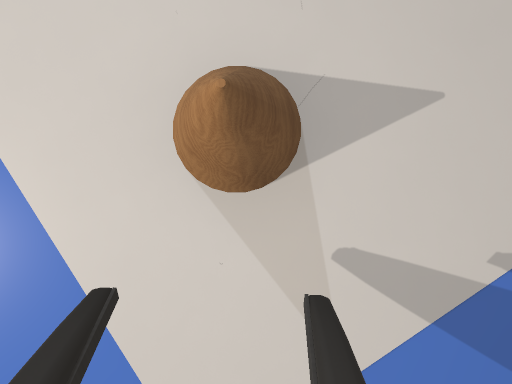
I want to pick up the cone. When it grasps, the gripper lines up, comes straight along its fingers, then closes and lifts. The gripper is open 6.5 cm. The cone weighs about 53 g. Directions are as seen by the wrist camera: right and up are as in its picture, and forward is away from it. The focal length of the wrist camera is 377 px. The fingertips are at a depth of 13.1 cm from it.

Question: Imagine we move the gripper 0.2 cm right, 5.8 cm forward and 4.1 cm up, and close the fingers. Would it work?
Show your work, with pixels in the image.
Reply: Open fingertips: (164, 180) and (293, 183)
Their height above the table: 0.9 cm
Way in: clear.
The fingers overlap it by 0.2 cm from their tips.
They only catch its edge, so the first finger pushes it aside.
Answer: No
